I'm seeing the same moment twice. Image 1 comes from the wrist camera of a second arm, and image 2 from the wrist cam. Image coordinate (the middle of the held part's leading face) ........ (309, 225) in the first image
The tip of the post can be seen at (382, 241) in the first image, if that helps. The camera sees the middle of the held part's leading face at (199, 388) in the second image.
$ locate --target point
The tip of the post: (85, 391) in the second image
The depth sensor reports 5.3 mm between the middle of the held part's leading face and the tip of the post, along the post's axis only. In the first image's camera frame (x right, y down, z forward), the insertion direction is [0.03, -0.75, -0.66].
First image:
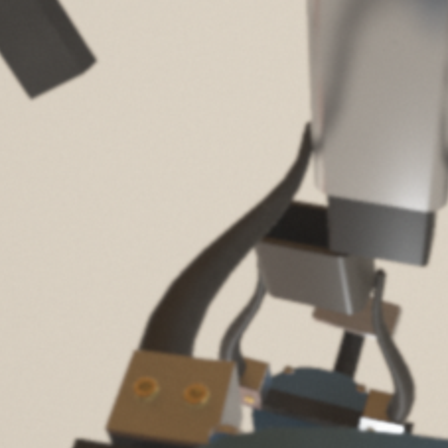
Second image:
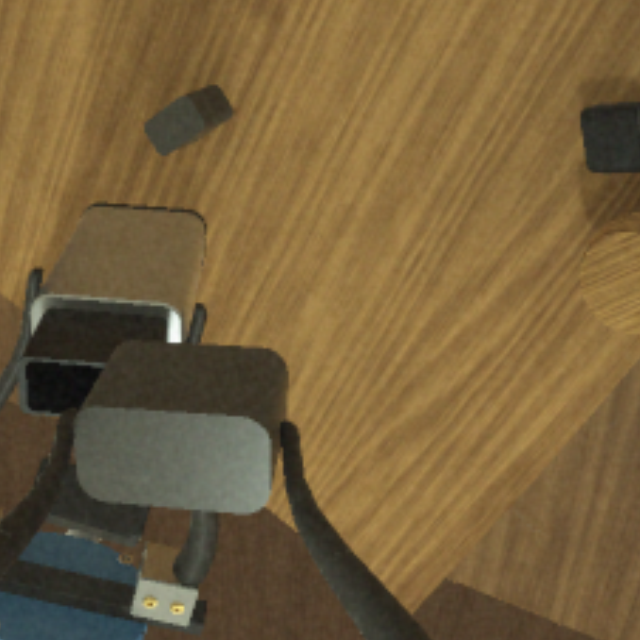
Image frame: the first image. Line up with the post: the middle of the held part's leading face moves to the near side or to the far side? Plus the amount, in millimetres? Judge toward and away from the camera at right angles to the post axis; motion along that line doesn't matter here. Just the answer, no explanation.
near side, 12 mm
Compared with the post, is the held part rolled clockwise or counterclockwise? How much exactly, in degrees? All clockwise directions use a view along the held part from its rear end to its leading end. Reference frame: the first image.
counterclockwise, 5°
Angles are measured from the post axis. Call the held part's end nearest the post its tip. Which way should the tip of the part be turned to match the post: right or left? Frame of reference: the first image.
Right
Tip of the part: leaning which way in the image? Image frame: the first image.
Left
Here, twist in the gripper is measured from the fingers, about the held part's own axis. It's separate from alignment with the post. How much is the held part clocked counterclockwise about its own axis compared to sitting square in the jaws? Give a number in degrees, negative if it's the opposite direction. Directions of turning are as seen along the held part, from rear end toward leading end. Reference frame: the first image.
+5
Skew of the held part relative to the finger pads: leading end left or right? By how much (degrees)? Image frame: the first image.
left, 10°
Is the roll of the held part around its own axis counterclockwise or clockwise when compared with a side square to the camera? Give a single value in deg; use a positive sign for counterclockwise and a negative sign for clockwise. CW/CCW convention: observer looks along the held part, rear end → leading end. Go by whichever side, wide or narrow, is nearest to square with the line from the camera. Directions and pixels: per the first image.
+30
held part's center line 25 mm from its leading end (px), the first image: (320, 279)
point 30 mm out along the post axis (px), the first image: (379, 305)
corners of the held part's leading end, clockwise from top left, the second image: (110, 338), (288, 348), (287, 438), (117, 426)
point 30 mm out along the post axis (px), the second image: (56, 471)
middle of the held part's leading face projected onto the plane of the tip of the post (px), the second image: (201, 375)
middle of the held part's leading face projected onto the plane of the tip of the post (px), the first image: (308, 213)
